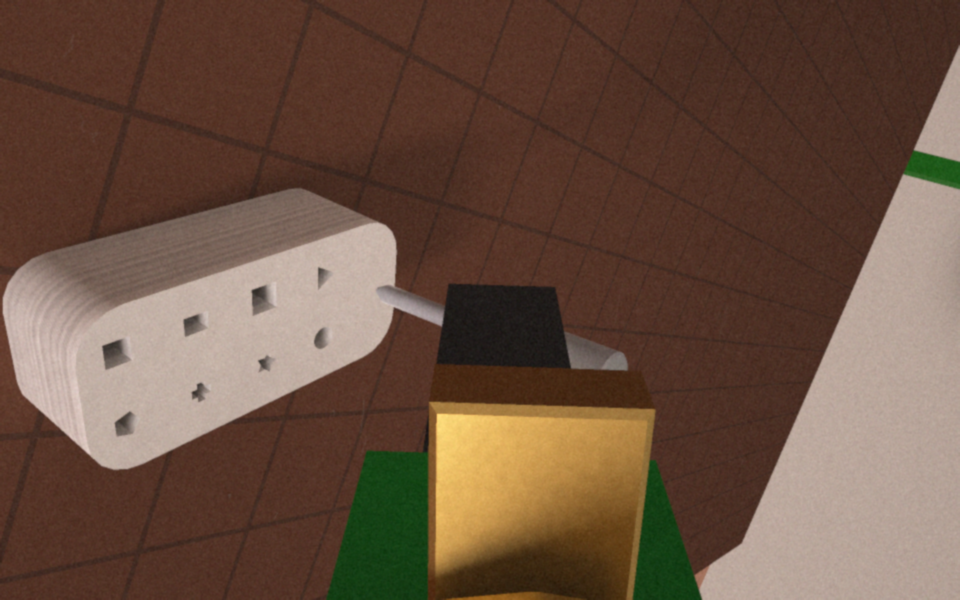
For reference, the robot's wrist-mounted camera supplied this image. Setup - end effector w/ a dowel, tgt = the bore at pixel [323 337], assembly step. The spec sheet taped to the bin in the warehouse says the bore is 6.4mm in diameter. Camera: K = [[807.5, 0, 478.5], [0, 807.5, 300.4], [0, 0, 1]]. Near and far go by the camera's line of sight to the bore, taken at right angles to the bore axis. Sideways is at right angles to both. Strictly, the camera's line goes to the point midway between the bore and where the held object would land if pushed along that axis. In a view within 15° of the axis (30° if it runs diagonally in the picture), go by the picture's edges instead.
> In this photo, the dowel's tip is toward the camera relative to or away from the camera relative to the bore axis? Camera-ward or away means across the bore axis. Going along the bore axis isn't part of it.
toward
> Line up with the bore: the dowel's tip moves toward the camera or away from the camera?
away
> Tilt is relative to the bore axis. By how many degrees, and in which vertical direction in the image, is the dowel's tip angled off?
4° down
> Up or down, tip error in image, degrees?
Down 4°
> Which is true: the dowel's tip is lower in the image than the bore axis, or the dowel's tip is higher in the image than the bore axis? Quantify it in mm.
higher, 17.4 mm
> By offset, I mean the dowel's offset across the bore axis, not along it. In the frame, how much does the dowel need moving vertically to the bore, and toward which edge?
17.4 mm, toward the bottom edge
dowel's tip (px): [378, 290]
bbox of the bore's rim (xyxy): [314, 326, 332, 348]
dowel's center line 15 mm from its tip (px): [423, 308]
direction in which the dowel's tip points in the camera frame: [-0.77, -0.29, 0.56]
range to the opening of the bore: 21.9 cm
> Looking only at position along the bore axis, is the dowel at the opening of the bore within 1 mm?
no
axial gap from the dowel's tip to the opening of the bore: 15.8 mm
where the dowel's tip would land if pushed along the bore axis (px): [336, 268]
